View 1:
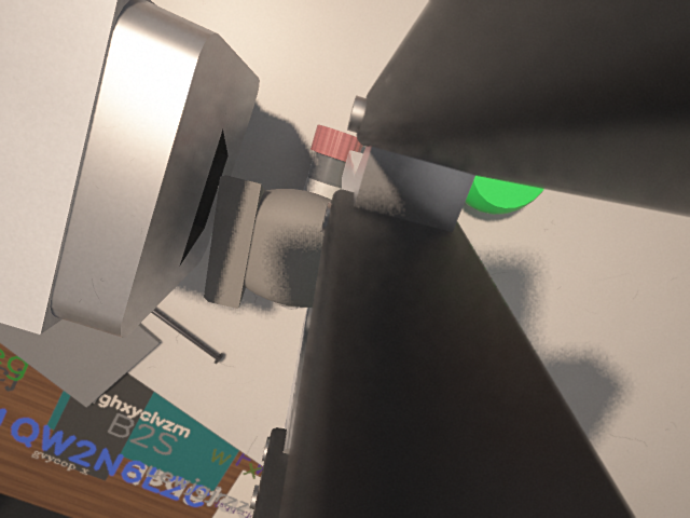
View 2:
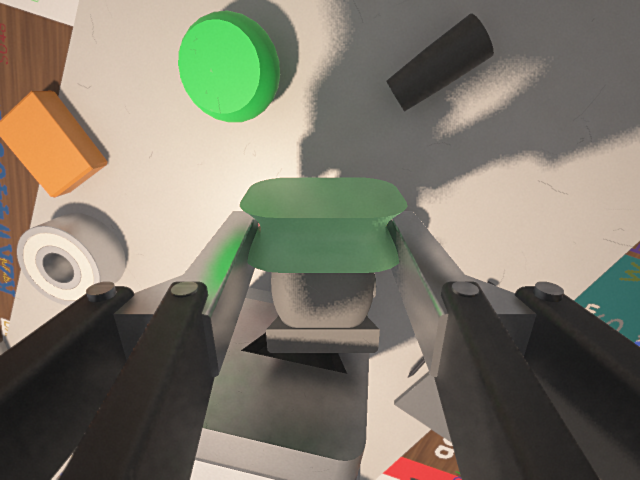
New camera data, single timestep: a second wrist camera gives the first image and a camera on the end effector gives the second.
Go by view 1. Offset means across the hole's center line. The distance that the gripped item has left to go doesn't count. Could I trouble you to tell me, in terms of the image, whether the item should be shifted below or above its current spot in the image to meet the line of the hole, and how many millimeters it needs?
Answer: Above, 7 mm

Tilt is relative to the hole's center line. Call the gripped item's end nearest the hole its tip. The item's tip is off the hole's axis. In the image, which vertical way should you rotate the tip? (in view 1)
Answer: Up

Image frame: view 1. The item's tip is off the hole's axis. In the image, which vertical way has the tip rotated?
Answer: Down

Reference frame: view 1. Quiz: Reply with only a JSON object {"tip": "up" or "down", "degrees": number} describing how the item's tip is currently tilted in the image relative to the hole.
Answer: {"tip": "down", "degrees": 7}

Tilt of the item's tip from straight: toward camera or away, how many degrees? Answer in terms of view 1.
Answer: Away, 4°

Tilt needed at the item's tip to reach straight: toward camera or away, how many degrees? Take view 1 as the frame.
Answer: Toward, 4°

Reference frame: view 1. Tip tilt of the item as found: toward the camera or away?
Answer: As found, the tip is tilted 4° away from the camera.

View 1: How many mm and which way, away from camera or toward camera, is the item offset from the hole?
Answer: 2 mm away from the camera.

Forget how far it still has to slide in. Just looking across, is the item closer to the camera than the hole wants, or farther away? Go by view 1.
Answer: farther away
